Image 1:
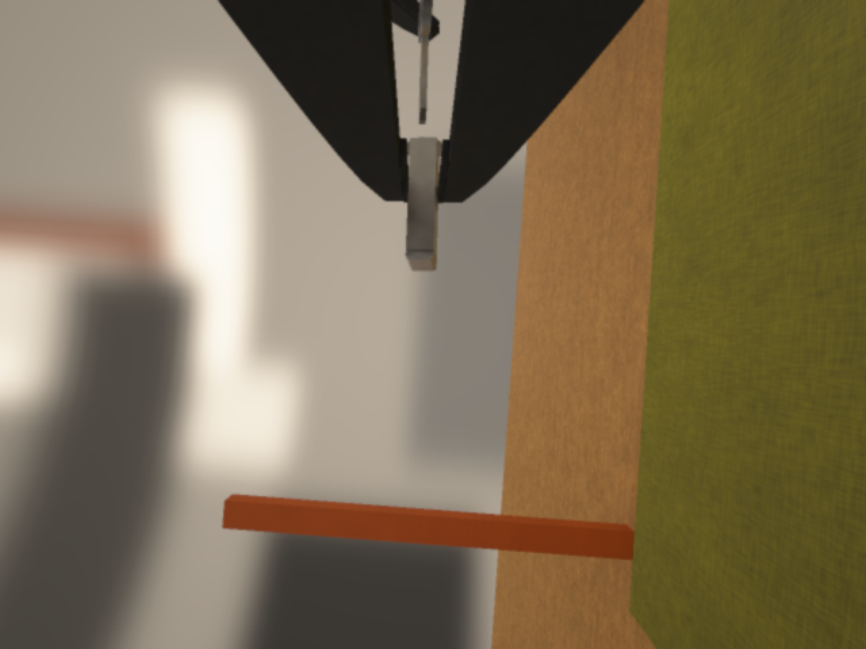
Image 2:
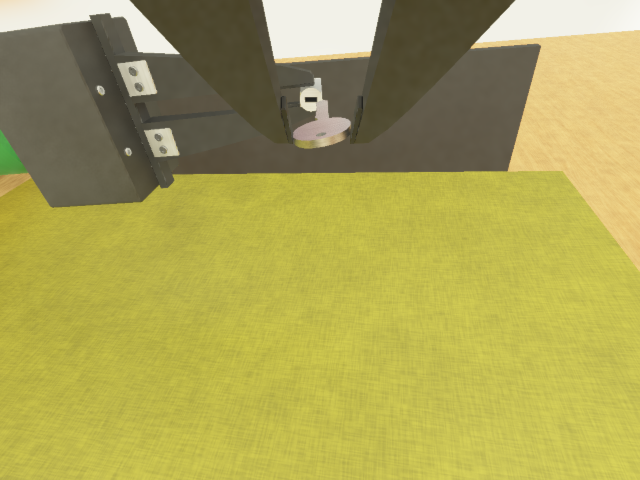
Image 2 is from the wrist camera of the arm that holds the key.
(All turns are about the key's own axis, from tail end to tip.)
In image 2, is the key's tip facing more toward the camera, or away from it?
away
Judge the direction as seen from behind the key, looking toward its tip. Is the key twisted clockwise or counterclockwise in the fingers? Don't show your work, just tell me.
counterclockwise
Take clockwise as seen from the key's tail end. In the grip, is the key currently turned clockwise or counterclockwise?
counterclockwise
